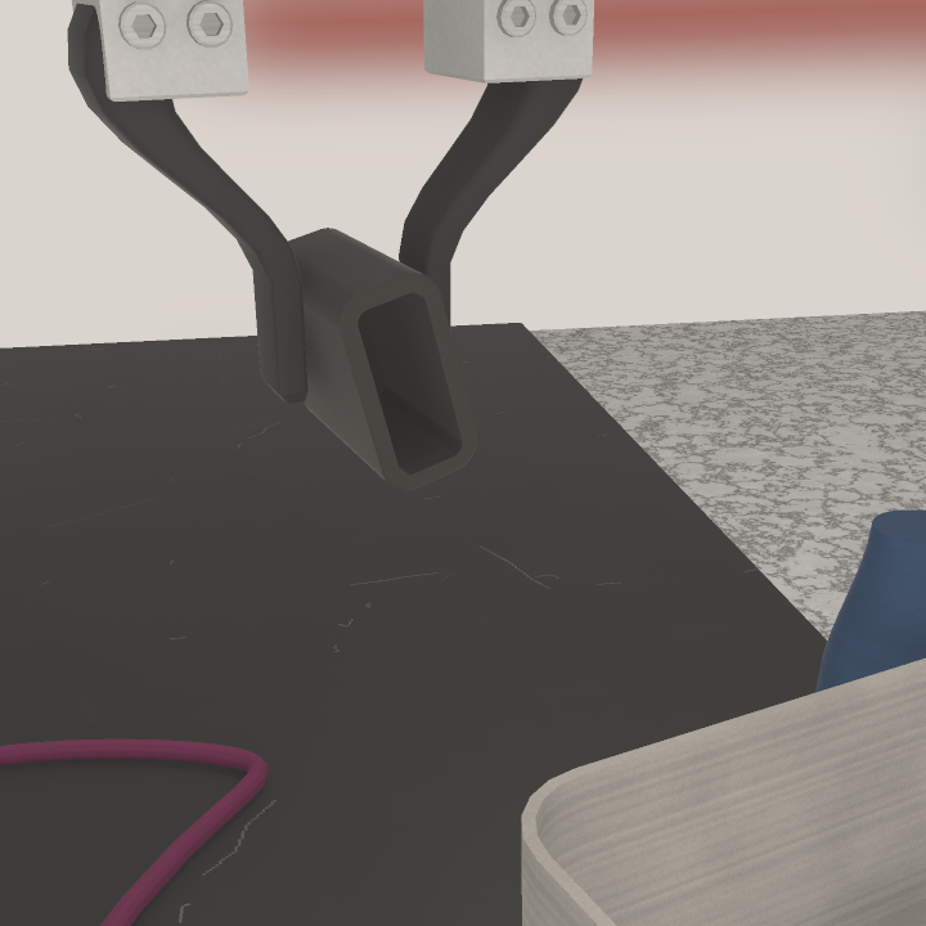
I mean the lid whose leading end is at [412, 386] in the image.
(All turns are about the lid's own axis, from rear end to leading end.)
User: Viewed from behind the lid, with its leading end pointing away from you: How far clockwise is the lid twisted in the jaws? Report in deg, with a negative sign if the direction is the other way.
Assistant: +14
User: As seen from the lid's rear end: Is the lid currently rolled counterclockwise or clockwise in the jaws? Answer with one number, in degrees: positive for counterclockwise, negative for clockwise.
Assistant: -14
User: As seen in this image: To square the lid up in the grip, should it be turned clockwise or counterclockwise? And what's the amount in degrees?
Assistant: 14° clockwise
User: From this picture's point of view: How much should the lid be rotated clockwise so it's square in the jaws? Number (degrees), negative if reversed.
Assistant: +14
